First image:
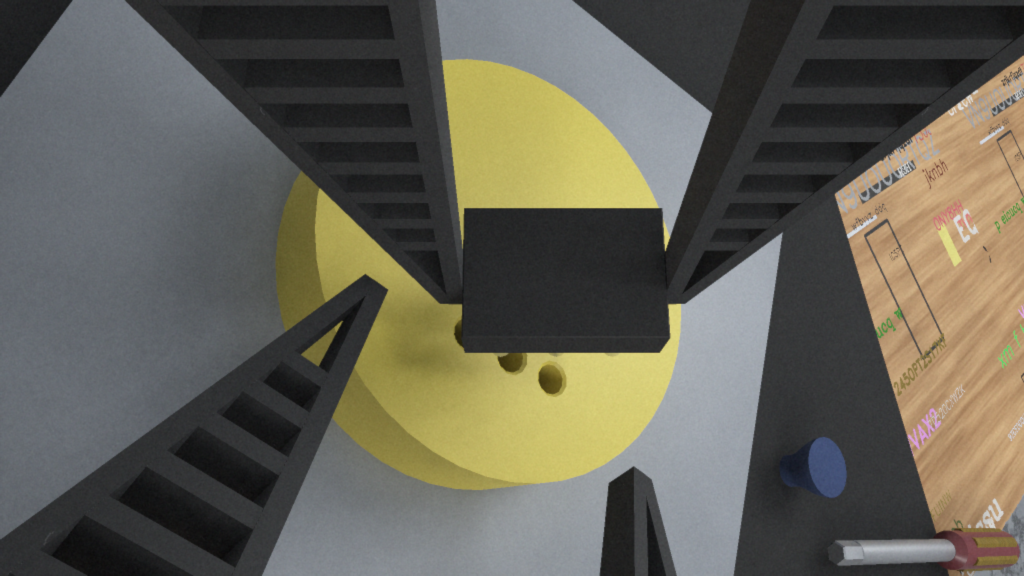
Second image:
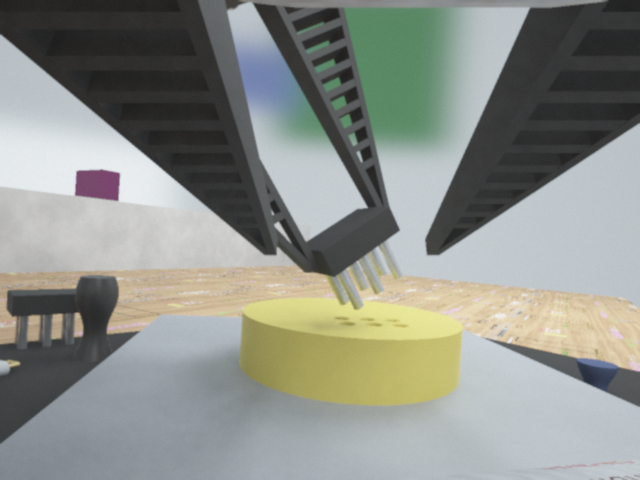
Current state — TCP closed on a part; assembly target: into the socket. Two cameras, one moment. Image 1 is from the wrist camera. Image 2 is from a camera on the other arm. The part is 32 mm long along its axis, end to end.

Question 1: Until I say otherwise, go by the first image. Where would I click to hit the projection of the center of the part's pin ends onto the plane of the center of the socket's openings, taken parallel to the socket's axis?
(518, 333)
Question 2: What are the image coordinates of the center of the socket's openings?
(518, 333)
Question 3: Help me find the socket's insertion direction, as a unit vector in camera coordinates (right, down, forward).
[-0.56, 0.25, 0.79]
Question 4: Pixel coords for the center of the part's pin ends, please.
(555, 319)
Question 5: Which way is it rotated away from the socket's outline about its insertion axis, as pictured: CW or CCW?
CCW
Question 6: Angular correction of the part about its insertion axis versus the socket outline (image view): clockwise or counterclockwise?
clockwise
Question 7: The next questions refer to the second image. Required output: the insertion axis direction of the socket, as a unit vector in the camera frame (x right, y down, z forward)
[-0.07, 1.00, 0.01]
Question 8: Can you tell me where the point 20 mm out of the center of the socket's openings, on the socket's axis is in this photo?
(372, 277)
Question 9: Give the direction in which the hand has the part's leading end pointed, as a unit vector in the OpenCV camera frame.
[0.44, 0.86, 0.27]
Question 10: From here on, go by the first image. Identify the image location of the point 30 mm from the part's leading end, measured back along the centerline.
(564, 273)
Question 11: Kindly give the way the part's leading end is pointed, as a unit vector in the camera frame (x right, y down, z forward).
[0.00, 0.31, 0.95]
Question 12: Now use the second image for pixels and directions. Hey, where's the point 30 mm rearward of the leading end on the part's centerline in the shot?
(342, 231)
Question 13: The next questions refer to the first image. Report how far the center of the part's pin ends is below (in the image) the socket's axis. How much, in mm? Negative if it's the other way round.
-0.2
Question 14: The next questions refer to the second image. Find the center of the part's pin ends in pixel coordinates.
(371, 289)
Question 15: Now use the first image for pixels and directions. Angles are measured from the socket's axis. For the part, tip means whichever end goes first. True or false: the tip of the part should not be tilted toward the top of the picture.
False
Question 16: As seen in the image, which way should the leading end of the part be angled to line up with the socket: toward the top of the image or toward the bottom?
top
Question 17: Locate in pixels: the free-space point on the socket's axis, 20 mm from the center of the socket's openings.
(572, 313)
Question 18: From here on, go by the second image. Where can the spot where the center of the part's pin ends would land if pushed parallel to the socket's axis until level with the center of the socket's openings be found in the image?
(369, 321)
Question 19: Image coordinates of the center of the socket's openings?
(369, 321)
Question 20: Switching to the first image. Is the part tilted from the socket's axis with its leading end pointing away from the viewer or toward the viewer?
Away
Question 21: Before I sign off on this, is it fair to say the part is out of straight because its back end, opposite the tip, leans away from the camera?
No
